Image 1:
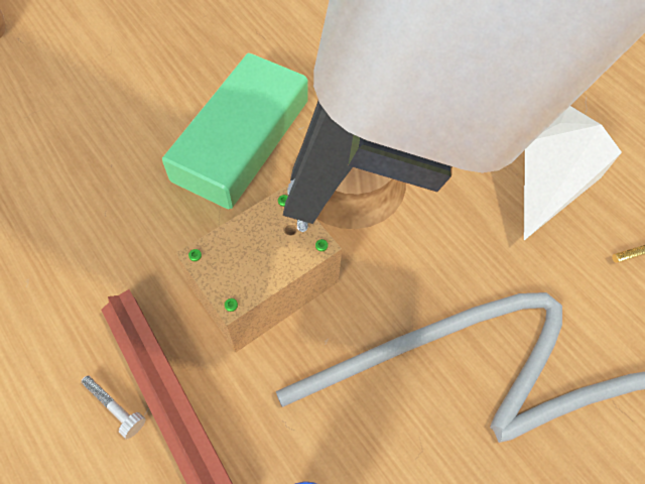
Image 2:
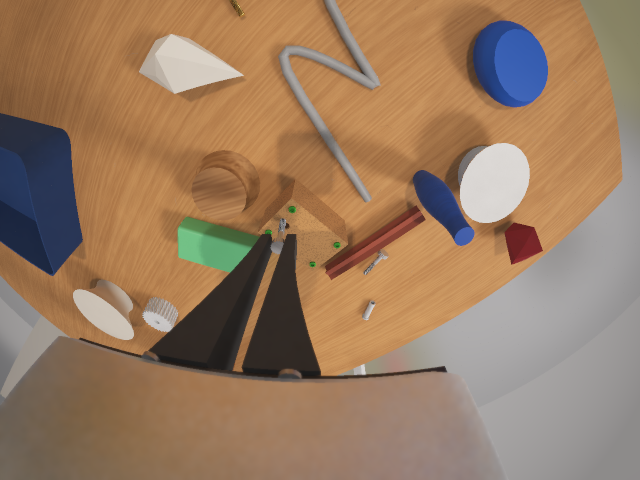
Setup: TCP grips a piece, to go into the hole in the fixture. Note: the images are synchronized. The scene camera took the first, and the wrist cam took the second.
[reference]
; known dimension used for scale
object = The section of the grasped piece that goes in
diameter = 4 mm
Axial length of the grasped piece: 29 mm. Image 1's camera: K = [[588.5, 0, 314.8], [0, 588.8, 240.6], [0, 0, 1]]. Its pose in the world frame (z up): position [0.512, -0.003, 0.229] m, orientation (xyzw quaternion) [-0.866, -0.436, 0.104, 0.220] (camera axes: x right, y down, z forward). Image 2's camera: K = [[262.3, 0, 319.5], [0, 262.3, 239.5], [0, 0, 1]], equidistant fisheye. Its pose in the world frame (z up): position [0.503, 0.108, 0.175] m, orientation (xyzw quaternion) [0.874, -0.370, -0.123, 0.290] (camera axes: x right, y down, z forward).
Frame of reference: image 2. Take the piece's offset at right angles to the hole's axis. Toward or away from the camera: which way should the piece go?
Away from the camera
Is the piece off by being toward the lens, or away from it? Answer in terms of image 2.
Toward the lens, 4.0 mm.
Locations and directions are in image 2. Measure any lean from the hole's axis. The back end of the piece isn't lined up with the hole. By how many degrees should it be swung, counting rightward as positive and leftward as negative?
-2°
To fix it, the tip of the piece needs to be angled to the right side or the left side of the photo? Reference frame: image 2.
It needs to be angled to the right side.
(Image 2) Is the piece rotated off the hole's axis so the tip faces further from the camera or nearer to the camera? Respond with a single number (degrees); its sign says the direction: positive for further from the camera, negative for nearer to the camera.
0
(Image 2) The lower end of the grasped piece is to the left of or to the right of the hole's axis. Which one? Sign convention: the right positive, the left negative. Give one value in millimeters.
-2.3
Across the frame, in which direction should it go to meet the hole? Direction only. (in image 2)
right
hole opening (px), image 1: [290, 229]
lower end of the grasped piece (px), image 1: [302, 227]
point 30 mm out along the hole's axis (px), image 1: [288, 185]
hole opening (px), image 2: [285, 226]
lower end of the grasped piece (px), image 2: [282, 220]
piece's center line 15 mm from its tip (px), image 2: [280, 233]
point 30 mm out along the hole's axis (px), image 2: [280, 255]
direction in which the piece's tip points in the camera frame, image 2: [-0.03, -0.60, 0.80]
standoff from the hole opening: 0.2 mm
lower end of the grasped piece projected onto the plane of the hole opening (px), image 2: [283, 220]
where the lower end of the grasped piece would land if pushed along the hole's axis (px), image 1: [302, 227]
